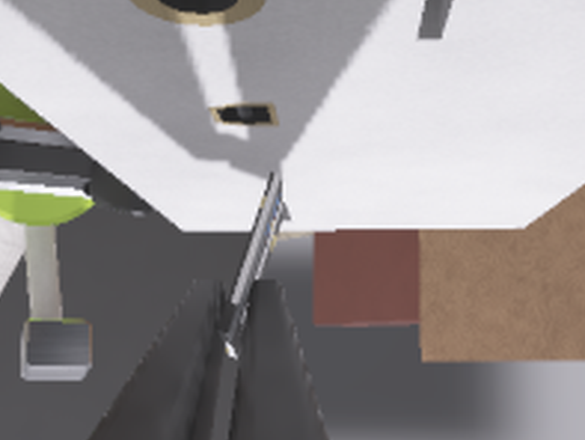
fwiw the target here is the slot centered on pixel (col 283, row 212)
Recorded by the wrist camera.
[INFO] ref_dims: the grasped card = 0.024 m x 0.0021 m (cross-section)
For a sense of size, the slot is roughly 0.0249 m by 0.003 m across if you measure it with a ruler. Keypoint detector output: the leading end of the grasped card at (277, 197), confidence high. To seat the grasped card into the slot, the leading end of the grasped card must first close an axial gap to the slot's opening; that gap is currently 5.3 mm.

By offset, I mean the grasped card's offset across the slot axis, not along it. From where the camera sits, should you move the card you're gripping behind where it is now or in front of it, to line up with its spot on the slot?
Behind

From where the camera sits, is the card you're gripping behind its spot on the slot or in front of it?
In front

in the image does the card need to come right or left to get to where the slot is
right

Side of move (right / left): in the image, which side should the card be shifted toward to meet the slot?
Right

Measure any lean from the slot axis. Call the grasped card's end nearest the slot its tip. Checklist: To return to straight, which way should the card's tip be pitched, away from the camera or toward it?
The tip should be pitched 10° toward the camera.

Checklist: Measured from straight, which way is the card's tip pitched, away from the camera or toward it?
The tip is pitched 10° away from the camera.

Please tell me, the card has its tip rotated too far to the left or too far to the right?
Too far to the right.

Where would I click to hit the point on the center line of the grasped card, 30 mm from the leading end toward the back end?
(231, 335)

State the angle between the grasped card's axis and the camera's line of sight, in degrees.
69°

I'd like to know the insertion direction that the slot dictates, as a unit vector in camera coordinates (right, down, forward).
[0.00, -1.00, 0.09]

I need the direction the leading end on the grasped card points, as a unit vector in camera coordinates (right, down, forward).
[0.29, -0.92, 0.26]

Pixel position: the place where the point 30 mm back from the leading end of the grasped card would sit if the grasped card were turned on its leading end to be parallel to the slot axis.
(276, 345)

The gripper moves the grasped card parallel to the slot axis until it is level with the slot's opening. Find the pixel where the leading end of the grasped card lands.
(277, 171)
